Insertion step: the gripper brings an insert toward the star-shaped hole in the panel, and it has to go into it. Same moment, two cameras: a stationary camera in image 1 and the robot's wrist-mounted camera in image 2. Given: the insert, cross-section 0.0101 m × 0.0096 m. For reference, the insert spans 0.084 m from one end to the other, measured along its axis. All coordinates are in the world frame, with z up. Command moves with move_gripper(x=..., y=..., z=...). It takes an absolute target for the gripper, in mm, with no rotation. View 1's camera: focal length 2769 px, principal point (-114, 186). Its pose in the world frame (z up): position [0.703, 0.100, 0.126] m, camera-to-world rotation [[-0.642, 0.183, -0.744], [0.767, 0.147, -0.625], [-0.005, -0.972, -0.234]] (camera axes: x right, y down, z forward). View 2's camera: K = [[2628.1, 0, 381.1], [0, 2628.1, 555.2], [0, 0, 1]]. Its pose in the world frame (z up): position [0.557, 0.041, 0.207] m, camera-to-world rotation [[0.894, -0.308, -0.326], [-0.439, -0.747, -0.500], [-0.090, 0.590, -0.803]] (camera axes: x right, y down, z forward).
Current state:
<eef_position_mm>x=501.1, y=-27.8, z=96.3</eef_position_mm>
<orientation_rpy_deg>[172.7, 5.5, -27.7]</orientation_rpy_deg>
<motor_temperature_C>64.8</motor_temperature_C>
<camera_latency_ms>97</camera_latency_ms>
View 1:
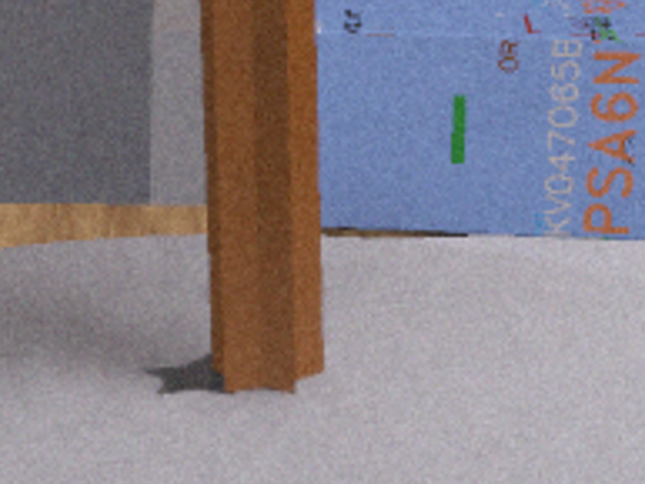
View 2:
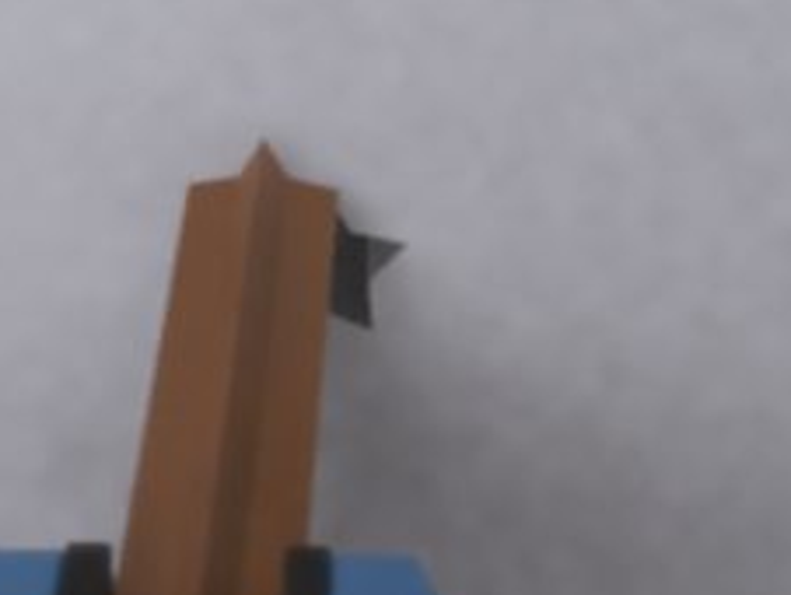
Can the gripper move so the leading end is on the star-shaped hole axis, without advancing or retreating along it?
move_gripper(x=502.3, y=-33.9, z=95.9)
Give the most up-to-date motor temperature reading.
64.8 C
